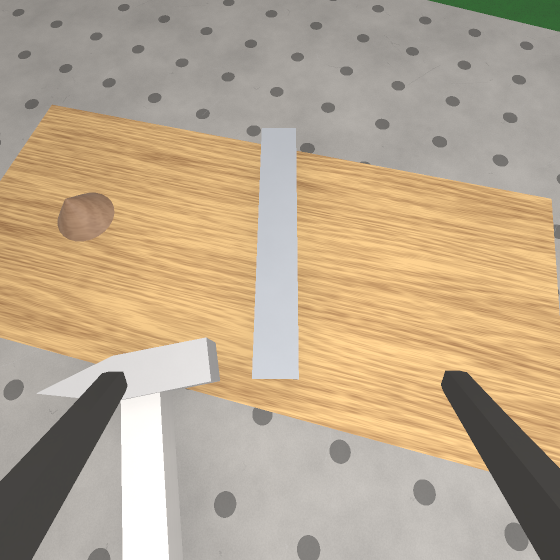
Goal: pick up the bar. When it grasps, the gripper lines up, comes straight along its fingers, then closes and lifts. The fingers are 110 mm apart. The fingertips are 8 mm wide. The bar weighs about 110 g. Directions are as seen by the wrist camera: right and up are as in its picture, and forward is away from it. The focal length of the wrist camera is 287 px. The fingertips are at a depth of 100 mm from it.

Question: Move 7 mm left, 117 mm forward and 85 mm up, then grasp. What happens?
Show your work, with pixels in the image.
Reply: Open fingertips: [199, 212] and [345, 211]
Their height above the table: 25 mm
Way in: clear.
Between the pads: nothing. They close 3 mm short of it.
Answer: The fingers miss it, and close on air.
